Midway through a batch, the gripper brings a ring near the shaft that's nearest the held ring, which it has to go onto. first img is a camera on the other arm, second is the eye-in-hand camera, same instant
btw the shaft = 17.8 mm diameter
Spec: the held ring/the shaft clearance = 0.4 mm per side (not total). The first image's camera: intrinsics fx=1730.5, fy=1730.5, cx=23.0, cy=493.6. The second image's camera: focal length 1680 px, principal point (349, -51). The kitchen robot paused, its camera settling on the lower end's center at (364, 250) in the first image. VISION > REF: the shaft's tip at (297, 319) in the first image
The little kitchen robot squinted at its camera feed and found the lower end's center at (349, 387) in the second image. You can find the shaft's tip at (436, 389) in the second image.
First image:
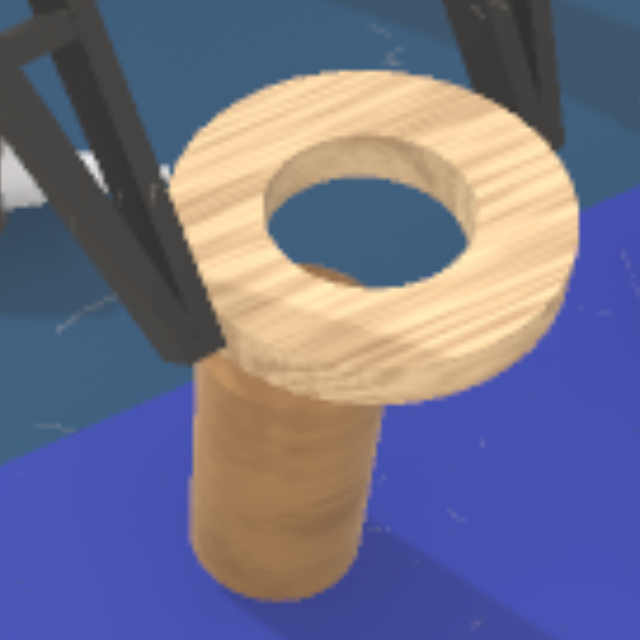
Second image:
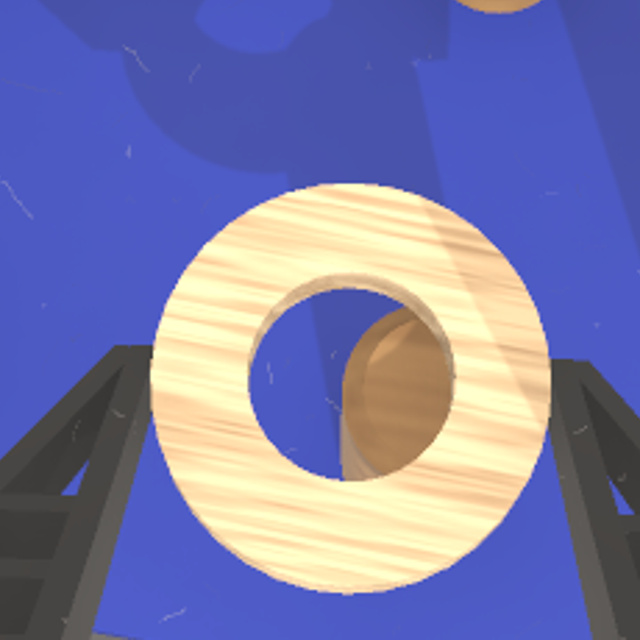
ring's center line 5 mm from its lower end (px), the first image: (369, 211)
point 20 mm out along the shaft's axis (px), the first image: (315, 154)
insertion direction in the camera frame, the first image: [0.06, 0.58, 0.81]
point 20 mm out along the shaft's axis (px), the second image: (449, 334)
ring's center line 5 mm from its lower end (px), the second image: (351, 374)
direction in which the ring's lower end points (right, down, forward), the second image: [-0.03, 0.46, 0.89]
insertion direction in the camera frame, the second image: [-0.01, 0.46, 0.89]
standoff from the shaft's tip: 3.1 mm
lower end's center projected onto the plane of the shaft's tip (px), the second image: (349, 395)
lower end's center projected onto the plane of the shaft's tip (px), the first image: (360, 273)
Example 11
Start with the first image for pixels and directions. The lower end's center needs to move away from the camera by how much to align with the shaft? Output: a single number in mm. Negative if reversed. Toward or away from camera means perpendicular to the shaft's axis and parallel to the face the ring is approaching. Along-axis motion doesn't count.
-6.4
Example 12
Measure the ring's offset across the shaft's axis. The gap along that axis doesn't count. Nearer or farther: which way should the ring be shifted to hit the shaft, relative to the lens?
Nearer
